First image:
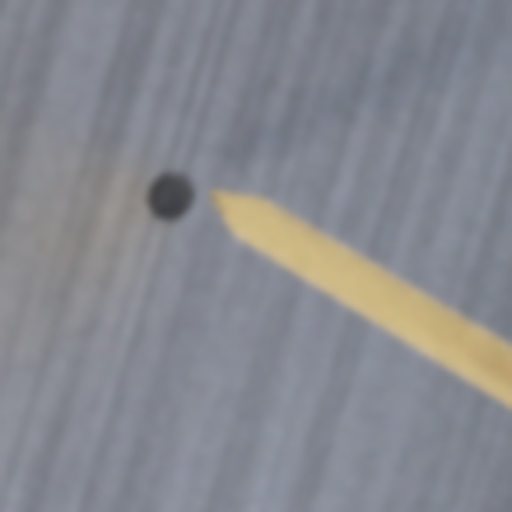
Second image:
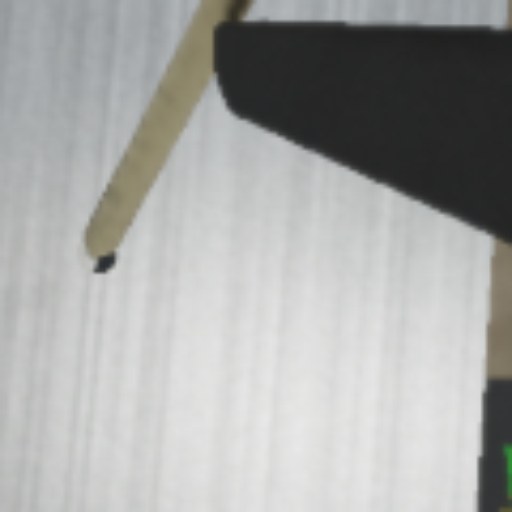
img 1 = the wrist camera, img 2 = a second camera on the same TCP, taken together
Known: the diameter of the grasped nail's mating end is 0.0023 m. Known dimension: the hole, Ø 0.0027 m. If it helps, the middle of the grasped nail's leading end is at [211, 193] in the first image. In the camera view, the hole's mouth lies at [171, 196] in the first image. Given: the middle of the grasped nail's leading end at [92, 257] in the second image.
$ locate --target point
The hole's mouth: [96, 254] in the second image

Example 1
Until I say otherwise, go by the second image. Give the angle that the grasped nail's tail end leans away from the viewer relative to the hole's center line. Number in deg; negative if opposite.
-5

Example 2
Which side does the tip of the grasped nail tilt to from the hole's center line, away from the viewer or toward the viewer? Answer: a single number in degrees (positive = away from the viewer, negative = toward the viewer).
5

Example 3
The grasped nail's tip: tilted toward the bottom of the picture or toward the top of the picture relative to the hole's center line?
Down

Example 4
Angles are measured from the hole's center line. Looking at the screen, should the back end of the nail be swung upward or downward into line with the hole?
downward

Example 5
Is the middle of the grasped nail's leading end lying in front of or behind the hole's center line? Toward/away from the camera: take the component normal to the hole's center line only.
In front

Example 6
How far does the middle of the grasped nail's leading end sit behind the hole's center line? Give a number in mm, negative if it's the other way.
-1.2
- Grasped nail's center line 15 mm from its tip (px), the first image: [398, 307]
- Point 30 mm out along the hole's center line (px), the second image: [311, 207]
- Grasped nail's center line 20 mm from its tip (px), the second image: [154, 138]
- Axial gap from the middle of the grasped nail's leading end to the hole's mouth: 2.0 mm
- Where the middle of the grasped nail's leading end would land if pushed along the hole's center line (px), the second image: [80, 259]
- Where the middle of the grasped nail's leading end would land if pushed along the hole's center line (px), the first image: [191, 190]

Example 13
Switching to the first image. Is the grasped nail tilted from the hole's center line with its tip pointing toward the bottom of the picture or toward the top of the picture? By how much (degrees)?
Up, 15°

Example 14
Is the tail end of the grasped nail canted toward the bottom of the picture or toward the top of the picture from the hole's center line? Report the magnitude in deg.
Down, 15°
